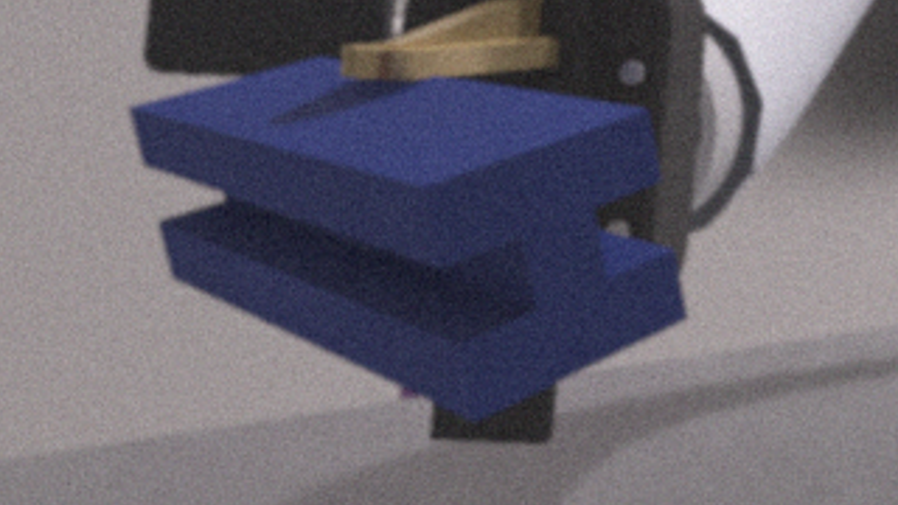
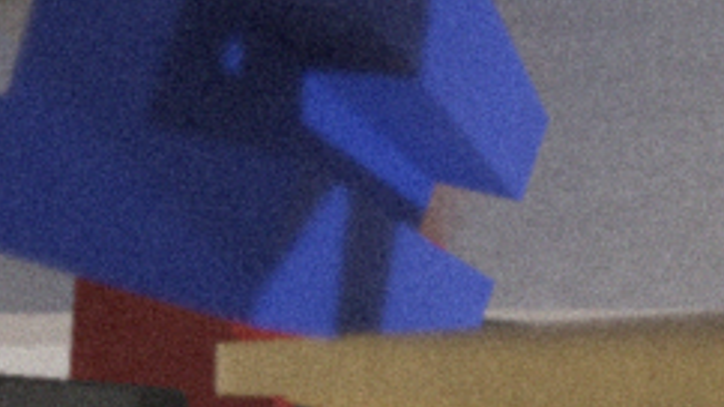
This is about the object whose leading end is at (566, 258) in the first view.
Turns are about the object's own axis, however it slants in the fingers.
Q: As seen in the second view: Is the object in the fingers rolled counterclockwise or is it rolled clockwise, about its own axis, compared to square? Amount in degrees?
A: Clockwise, 17.4°
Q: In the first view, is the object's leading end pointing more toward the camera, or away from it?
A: Toward
